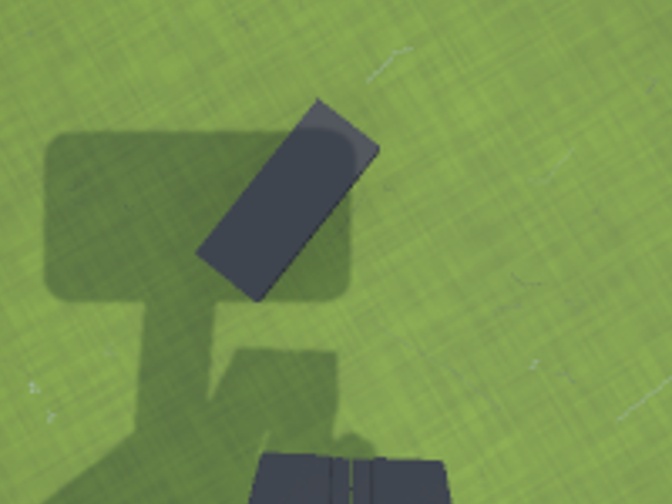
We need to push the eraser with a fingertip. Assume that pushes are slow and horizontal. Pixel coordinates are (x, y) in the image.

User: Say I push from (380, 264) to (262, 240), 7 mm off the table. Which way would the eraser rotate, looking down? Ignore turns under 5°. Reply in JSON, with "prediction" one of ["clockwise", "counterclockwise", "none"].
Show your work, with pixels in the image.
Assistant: In the image, it goes mostly left.
The center of mass is at (288, 201).
The push's line passes below the center of mass.
Pushing left, below the center of mass, turns it clockwise.
Answer: {"prediction": "clockwise"}
